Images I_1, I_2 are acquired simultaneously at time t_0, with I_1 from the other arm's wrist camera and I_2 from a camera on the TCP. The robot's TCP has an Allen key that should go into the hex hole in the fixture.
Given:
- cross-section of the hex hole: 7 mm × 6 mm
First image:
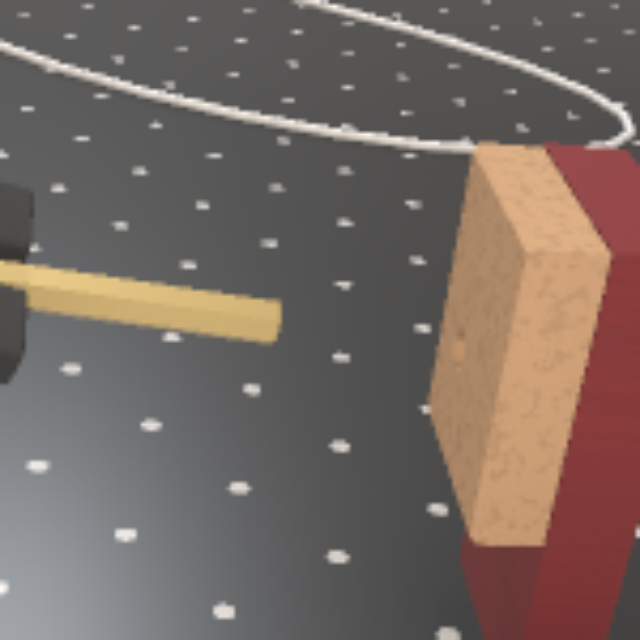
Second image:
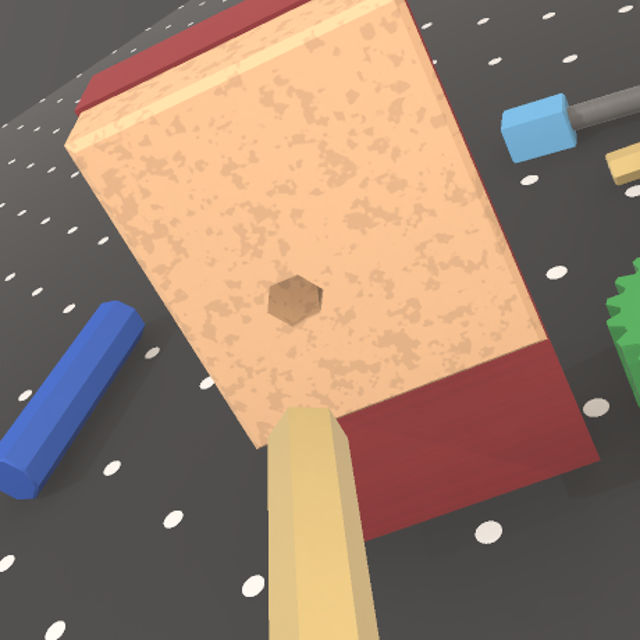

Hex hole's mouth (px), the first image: [459, 350]
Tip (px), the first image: [276, 323]
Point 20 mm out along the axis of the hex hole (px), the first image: [326, 343]
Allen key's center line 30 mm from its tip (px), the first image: [65, 293]
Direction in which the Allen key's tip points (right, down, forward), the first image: [0.95, 0.12, 0.28]
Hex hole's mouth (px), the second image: [295, 301]
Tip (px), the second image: [307, 435]
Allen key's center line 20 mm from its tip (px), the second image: [321, 609]
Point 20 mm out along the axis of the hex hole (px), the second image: [301, 415]
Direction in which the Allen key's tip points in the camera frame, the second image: [0.01, -0.33, 0.94]
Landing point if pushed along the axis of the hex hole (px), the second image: [296, 267]
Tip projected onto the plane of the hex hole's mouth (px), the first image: [466, 334]
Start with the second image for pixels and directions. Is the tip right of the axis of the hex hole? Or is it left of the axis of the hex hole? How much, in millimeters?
Right, 0.4 mm
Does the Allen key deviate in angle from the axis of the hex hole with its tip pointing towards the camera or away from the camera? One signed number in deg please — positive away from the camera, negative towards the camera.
8
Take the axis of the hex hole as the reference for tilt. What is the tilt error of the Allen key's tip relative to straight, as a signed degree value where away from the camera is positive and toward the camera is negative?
+8°
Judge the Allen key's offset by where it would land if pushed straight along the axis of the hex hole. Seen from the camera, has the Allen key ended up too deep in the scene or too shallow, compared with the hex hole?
Too shallow
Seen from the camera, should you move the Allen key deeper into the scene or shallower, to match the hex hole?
Deeper
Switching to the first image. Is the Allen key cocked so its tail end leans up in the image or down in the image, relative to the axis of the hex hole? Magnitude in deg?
Up, 5°
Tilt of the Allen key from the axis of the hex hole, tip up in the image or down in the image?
Down
